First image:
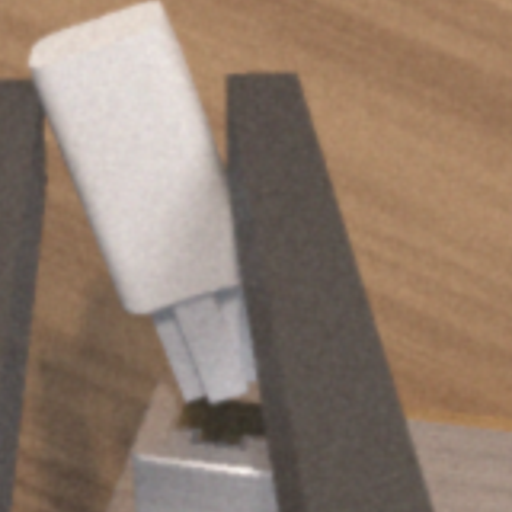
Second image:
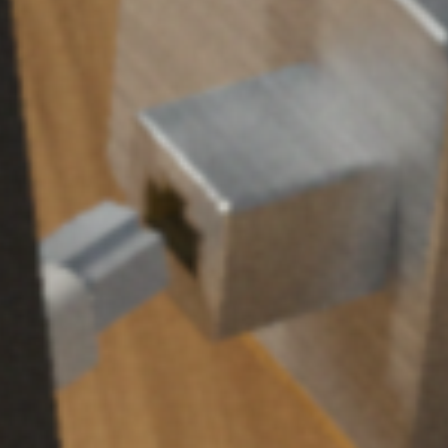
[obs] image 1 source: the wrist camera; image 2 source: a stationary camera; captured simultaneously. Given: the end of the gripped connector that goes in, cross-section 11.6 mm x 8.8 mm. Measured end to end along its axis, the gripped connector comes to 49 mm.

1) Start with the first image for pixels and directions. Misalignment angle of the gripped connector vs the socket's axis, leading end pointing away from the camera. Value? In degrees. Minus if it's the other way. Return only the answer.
-4

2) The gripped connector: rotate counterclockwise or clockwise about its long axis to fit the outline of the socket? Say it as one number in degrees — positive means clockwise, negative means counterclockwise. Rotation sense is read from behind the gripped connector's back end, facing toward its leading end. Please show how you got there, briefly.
Across its leading end, its midline runs from [185, 388] to [270, 362]
Matched to the socket, that would run from [186, 382] to [270, 368]
So it's rolled about 14° counterclockwise
Answer: 14

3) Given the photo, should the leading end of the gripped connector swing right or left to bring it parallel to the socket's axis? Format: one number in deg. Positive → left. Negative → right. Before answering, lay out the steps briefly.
Leading end at [228, 375]
30 mm back along its center line: [149, 173]
If it were straight, that would be at [227, 168]
The difference has a component of 78.1 px left
At about 8.22 px/mm, that's 78.1 / 8.22 = 9.5 mm
Its back end leans asin(9.5 / 30) = 18° that way, so its leading end points right
Answer: 18
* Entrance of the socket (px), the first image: [227, 416]
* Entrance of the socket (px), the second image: [172, 228]
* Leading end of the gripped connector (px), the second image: [129, 247]
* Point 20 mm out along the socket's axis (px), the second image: [20, 274]
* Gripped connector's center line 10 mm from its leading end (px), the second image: [71, 285]
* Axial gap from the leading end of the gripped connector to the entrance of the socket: 5.7 mm
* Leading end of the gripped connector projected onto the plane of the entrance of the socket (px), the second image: [171, 234]
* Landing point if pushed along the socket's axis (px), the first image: [228, 412]
